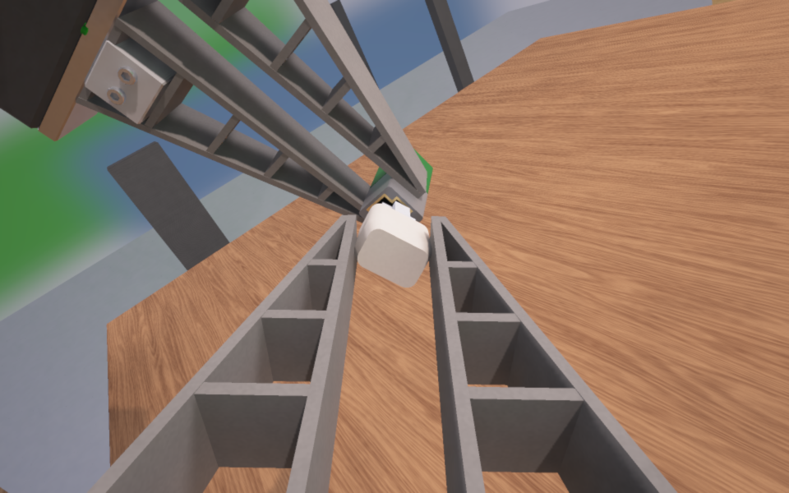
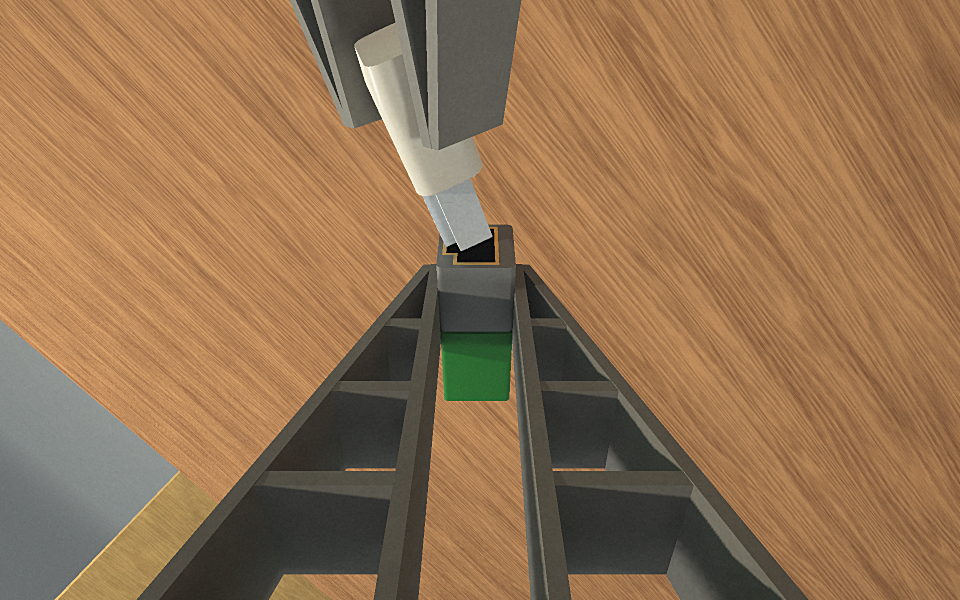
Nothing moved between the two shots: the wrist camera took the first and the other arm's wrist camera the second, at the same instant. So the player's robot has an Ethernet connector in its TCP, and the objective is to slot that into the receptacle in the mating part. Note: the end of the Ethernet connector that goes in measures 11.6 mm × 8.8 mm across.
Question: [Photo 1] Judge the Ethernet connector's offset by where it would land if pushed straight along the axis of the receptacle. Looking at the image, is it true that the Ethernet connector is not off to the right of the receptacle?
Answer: No
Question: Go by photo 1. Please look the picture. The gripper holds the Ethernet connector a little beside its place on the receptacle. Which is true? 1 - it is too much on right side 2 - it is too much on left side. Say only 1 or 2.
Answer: 1
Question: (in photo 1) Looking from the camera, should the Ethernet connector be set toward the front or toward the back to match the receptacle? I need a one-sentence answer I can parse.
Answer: It should be set toward the back.
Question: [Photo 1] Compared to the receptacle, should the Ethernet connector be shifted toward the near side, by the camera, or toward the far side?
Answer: Toward the far side, 1 mm.
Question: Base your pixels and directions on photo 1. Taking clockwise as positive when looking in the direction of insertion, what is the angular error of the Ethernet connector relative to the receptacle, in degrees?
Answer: -17°
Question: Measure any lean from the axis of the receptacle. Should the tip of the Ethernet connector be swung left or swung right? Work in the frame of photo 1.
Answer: It should be swung right.
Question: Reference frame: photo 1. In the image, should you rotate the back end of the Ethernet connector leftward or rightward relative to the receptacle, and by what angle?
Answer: Leftward, 3°
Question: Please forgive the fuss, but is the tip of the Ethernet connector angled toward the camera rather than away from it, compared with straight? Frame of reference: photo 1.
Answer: No
